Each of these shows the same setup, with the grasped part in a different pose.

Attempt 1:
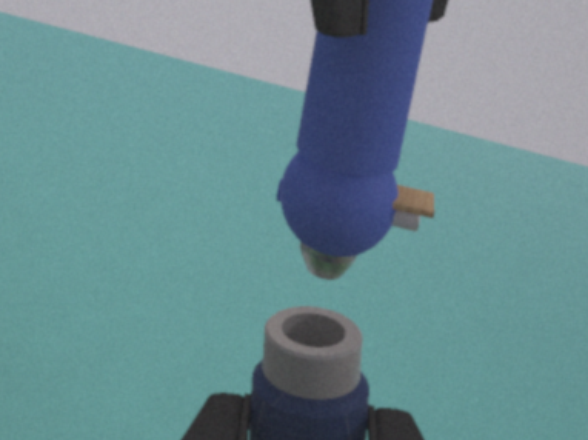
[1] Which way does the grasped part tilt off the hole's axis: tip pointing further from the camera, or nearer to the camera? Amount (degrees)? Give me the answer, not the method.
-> further, 4°

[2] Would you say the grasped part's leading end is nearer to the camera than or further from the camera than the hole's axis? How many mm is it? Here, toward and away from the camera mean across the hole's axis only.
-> nearer, 0.8 mm
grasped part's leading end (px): (324, 269)
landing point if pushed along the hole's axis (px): (320, 333)

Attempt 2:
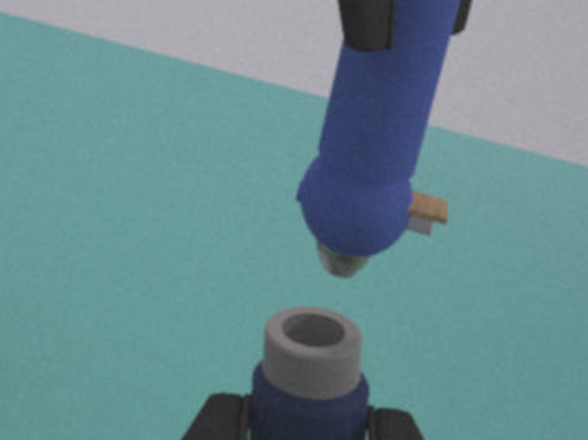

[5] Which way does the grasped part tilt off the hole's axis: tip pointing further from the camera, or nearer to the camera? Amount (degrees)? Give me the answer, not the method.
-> further, 5°

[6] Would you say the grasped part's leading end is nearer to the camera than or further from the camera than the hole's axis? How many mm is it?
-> further, 5.3 mm
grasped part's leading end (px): (338, 267)
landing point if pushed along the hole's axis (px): (335, 314)

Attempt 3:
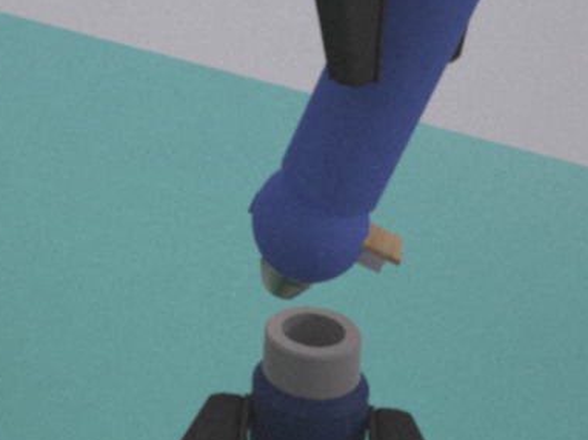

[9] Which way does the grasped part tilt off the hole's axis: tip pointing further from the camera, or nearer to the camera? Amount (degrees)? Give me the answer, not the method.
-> further, 7°

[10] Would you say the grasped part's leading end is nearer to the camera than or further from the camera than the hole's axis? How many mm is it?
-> nearer, 1.4 mm
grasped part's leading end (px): (279, 286)
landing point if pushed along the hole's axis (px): (276, 330)

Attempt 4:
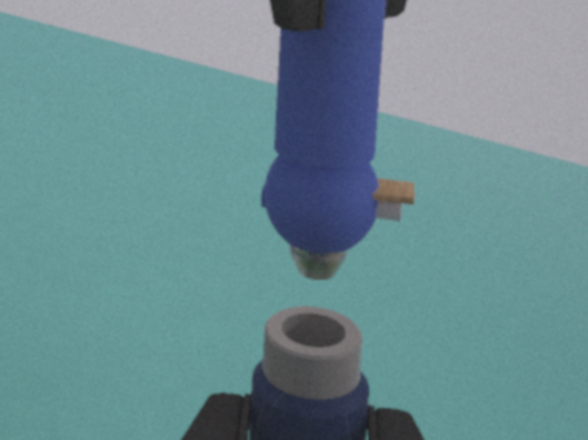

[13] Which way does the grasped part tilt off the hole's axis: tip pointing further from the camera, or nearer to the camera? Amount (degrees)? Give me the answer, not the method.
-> 0°

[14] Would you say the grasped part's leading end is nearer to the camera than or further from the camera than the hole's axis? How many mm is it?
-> 0.0 mm
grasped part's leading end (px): (316, 271)
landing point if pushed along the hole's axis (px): (313, 329)

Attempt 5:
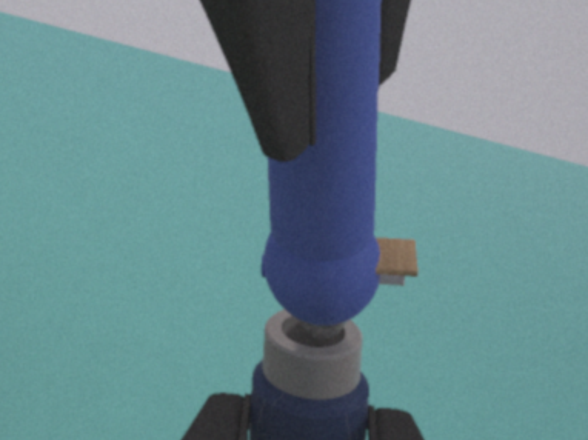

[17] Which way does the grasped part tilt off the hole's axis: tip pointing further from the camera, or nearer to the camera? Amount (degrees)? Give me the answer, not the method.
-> further, 17°
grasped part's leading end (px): (322, 324)
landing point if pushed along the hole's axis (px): (322, 330)

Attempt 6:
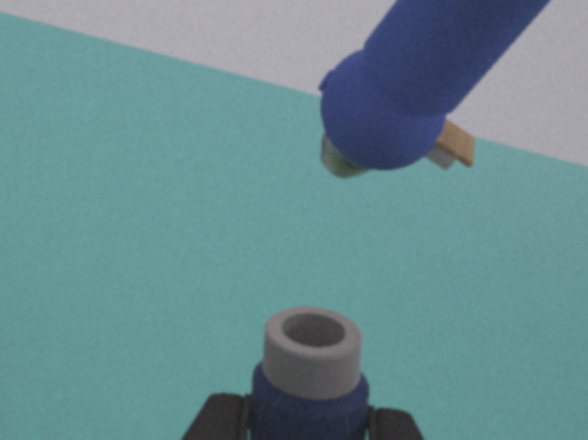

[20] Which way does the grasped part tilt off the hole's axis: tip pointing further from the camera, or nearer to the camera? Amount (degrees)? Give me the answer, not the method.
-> further, 21°

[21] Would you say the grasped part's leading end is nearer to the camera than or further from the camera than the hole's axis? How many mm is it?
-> nearer, 1.4 mm
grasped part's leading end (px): (336, 163)
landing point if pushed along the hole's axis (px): (325, 336)

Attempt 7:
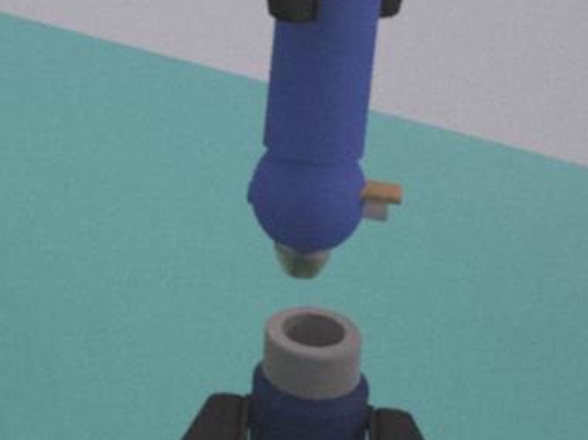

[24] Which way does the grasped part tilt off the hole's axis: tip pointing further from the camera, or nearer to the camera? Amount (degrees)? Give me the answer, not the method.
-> nearer, 2°

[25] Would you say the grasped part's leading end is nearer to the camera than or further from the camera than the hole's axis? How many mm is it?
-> nearer, 1.5 mm
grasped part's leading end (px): (300, 270)
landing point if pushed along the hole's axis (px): (296, 332)

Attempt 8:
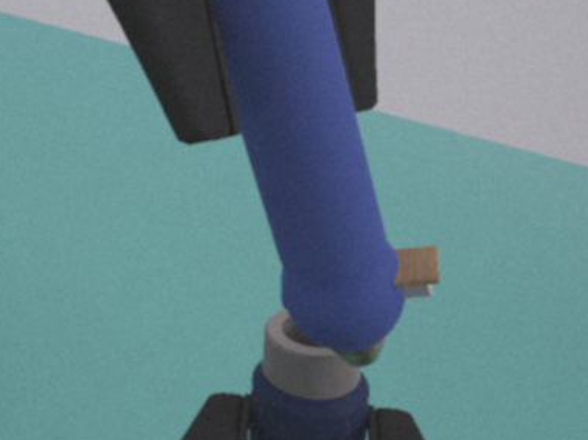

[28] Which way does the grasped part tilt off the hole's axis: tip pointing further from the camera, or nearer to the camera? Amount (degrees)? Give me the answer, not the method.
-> further, 15°

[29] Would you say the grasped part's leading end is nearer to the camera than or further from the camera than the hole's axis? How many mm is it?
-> nearer, 6.4 mm
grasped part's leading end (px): (361, 351)
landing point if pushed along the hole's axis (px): (361, 359)
